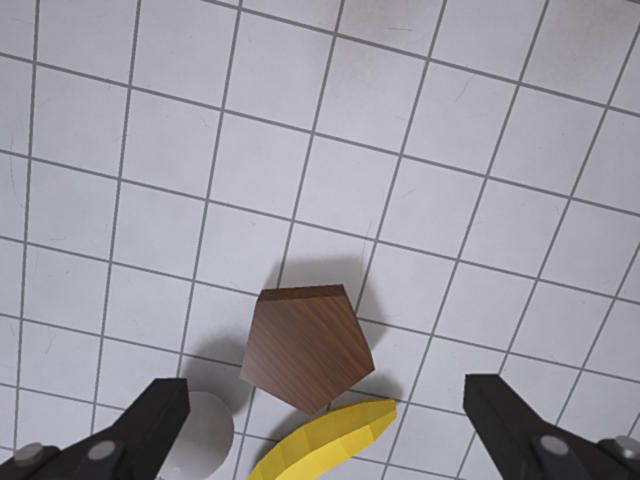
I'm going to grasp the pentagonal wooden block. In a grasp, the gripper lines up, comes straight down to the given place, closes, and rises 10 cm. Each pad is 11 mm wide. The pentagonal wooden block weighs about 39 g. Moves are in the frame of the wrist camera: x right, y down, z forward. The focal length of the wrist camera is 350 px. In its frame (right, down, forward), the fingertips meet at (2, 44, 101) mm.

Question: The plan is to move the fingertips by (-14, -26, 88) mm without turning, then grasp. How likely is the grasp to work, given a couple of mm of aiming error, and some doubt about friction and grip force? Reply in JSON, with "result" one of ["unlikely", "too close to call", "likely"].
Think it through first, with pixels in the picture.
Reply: Open fingertips: (224, 274) and (370, 272)
Their height above the table: 8 mm
Way in: clear.
Between the pads: nothing. They close 4 mm to the side of it.
Answer: {"result": "unlikely"}

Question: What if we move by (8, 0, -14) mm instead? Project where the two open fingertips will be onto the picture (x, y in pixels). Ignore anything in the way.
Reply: (201, 419) and (520, 415)

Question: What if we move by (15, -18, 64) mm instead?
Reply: (271, 296) and (439, 293)

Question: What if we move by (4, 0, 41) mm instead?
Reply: (237, 349) and (432, 347)

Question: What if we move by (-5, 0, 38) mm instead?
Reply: (211, 351) and (410, 349)

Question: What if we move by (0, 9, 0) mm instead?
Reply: (189, 425) and (463, 422)

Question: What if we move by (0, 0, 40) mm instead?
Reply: (226, 350) and (422, 348)
